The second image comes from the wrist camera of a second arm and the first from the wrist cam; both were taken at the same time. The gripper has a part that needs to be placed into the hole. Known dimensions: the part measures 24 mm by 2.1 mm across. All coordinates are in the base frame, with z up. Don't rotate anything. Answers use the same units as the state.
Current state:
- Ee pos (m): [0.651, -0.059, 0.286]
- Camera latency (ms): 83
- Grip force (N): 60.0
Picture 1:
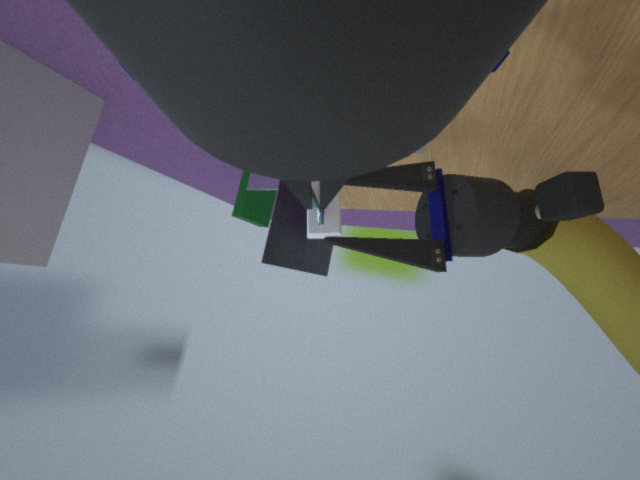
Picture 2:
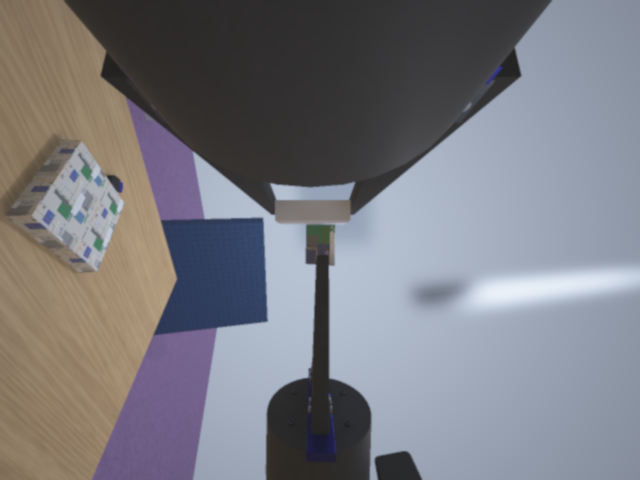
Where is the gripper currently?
[0.651, -0.059, 0.286]
